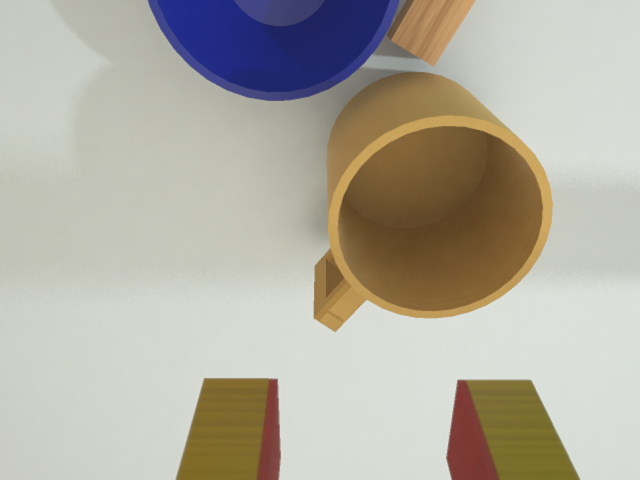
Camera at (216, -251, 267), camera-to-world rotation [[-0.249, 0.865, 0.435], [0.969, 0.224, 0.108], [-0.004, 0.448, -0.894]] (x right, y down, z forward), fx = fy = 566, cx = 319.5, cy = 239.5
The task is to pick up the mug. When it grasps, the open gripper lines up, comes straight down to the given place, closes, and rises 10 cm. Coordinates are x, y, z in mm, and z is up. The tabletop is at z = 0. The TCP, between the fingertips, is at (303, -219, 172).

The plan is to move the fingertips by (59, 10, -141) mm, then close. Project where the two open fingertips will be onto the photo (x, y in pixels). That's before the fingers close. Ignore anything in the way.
(292, 299) and (369, 300)

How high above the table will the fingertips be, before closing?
31 mm

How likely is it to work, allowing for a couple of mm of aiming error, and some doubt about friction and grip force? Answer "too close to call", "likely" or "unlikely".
unlikely
